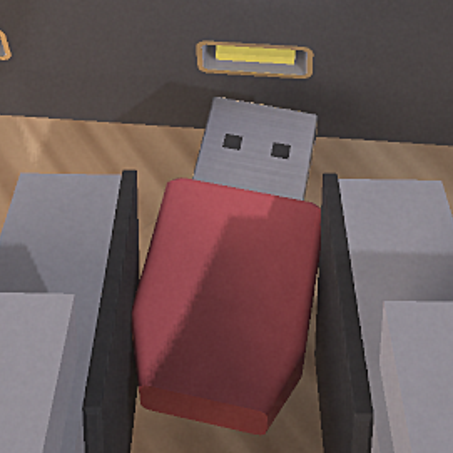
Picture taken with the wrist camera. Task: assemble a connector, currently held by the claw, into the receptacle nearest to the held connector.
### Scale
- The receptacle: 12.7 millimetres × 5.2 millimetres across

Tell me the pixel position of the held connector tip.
[264, 115]
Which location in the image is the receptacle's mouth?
[254, 59]
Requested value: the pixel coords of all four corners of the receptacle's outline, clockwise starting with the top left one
[201, 44], [307, 50], [306, 75], [203, 68]
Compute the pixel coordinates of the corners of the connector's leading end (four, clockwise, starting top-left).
[213, 94], [318, 113], [316, 136], [213, 118]
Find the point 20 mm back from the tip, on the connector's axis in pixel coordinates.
[230, 278]
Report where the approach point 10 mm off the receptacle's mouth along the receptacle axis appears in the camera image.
[248, 131]
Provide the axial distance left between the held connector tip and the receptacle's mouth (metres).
0.0091
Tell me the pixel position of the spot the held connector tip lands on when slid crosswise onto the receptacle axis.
[248, 125]
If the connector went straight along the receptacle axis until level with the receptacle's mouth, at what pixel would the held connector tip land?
[270, 50]
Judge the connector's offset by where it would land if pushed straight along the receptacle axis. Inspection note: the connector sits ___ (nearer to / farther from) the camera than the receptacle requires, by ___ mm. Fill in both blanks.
Nearer to, 2.3 mm
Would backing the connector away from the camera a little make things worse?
No
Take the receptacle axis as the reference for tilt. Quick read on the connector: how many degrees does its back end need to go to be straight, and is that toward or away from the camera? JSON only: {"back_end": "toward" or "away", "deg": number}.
{"back_end": "away", "deg": 3}
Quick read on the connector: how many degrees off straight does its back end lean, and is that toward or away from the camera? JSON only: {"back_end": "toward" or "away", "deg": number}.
{"back_end": "toward", "deg": 3}
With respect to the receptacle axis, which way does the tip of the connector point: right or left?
right
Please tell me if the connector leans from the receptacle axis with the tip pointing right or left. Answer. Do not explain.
right
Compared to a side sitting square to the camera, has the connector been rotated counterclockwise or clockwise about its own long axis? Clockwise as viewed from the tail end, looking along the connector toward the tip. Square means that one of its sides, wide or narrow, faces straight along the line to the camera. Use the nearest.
counterclockwise
